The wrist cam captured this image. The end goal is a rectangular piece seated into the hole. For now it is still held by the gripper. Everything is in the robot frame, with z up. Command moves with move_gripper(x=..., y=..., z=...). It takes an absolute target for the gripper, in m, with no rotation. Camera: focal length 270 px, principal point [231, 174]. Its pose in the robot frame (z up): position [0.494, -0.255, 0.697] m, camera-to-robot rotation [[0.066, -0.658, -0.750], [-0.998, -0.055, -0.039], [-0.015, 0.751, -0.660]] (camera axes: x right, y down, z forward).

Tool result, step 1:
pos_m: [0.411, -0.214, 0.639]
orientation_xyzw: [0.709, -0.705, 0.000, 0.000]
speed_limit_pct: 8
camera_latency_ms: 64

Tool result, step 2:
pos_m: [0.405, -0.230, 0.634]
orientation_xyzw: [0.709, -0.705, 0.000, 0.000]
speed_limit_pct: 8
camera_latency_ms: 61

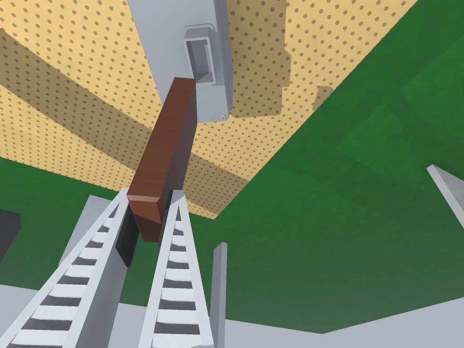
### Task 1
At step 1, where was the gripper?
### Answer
[0.411, -0.214, 0.639]
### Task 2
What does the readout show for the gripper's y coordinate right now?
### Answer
-0.230 m
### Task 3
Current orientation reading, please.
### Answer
[0.709, -0.705, 0.000, 0.000]
